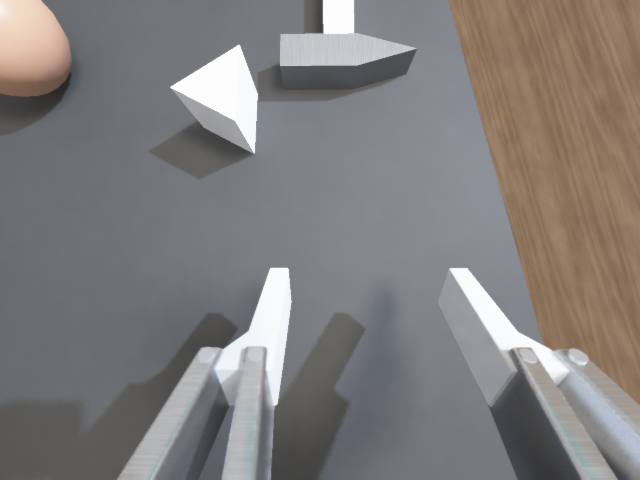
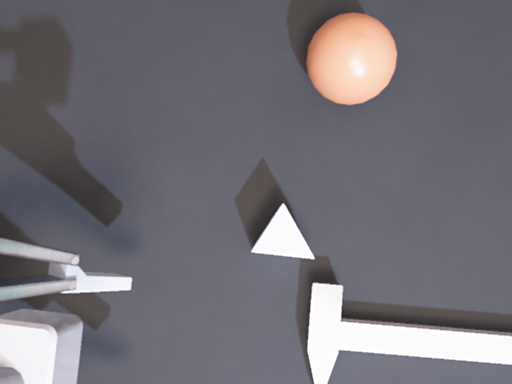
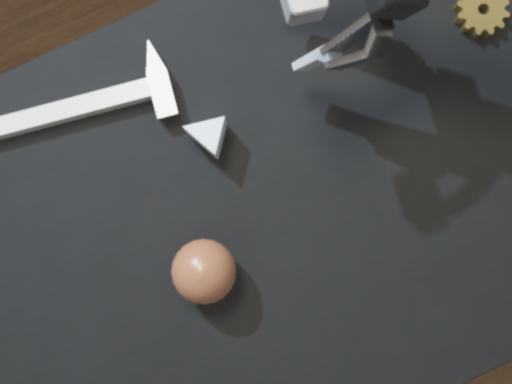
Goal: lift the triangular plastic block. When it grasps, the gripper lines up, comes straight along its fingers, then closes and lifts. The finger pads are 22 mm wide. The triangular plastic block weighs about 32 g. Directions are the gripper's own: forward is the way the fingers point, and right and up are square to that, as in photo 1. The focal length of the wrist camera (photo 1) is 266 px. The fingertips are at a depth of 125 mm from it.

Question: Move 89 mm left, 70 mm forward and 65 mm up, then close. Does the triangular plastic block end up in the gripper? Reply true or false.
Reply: false

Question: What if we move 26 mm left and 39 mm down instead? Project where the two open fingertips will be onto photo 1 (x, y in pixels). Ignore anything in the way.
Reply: (247, 338) and (378, 338)

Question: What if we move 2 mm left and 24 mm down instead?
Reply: (288, 319) and (427, 320)
